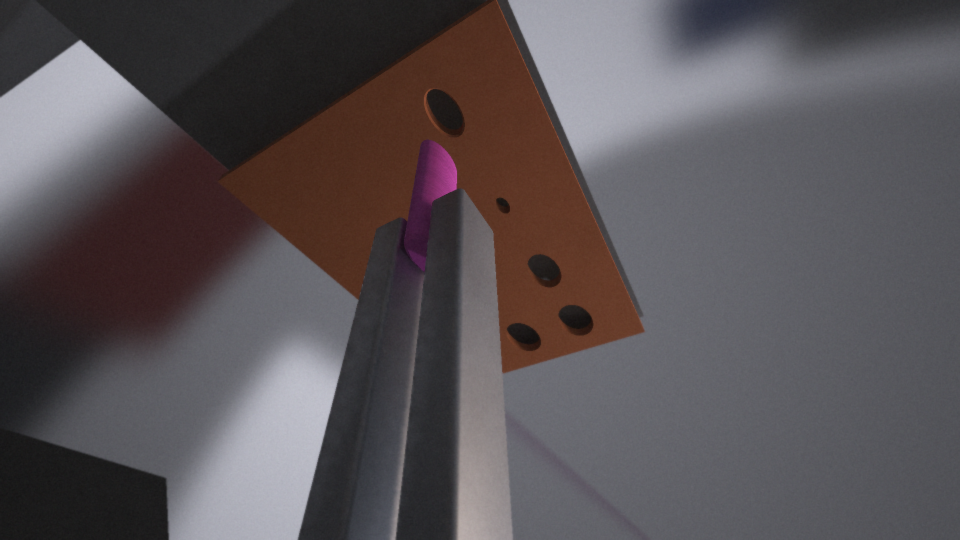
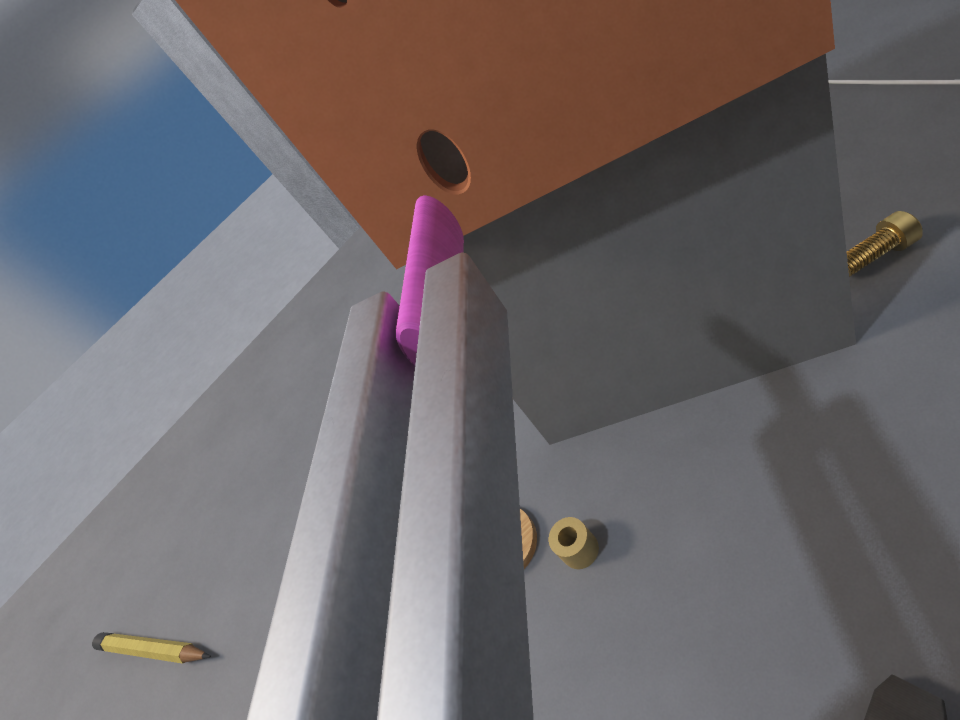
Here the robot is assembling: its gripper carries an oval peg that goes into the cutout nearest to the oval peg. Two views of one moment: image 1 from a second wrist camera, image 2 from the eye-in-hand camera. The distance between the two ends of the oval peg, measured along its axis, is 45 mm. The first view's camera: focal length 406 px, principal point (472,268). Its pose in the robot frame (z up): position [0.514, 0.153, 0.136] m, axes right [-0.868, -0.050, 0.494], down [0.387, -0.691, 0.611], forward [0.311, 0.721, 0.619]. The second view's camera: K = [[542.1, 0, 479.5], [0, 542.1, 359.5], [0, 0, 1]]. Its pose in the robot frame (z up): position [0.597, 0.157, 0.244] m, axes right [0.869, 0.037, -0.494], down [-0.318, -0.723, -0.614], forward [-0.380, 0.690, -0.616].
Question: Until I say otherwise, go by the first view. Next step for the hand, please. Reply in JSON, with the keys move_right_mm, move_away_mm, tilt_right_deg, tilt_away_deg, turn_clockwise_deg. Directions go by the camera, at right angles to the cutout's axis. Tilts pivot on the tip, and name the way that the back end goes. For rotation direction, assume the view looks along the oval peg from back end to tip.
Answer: {"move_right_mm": 0.3, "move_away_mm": -0.5, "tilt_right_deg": 0, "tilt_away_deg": 0, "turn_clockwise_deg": 0}
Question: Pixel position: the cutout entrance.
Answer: (444,113)
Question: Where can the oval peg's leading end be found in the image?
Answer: (439,160)
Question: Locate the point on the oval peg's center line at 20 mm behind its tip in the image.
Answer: (435,197)
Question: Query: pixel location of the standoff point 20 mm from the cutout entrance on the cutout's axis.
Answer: (442,140)
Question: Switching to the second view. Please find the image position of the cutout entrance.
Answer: (444,163)
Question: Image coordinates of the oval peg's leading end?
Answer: (440,223)
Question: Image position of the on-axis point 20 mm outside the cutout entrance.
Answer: (441,198)
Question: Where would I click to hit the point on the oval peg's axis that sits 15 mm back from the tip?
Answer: (437,259)
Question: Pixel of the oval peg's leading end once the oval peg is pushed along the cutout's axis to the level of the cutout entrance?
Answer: (445,161)
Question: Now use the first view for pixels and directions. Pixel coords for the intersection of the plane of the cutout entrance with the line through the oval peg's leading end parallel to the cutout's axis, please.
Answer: (443,114)
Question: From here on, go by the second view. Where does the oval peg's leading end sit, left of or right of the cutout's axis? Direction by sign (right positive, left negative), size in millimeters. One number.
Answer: 0.3
